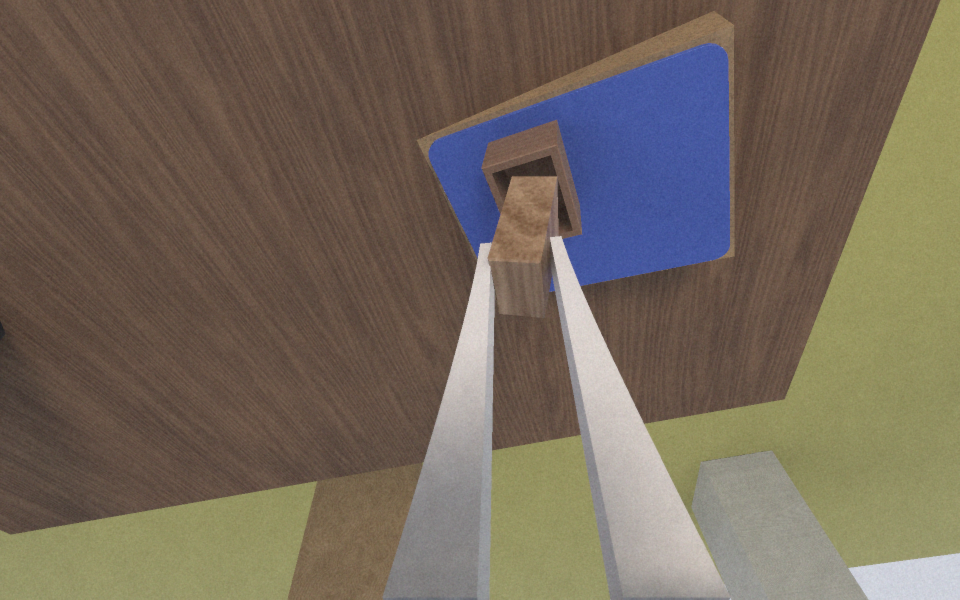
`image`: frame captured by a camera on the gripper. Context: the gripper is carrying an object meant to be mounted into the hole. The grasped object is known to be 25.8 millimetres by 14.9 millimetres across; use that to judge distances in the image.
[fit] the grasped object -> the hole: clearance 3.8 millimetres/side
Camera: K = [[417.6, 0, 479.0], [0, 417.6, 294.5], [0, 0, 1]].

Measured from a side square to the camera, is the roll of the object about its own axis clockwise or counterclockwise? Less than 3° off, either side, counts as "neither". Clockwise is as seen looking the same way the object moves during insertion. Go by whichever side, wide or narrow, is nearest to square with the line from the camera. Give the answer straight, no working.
Counterclockwise
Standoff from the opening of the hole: 13.4 mm
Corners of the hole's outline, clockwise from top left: [491, 173], [550, 155], [572, 230], [519, 243]
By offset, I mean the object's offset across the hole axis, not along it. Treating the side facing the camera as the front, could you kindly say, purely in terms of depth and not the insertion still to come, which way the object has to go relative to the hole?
Toward the back
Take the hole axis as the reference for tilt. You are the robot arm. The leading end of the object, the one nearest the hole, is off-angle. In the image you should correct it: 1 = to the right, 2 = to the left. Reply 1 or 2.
2
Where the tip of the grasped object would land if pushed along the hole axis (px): [537, 187]
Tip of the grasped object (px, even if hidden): [536, 206]
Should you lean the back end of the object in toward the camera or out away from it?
toward
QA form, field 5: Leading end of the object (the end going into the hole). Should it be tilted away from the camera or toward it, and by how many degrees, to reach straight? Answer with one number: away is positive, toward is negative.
8°
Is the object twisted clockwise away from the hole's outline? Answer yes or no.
Yes
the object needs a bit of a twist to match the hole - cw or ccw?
ccw
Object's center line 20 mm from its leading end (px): [527, 246]
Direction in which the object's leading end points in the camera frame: [0.23, -0.77, 0.60]
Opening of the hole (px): [533, 203]
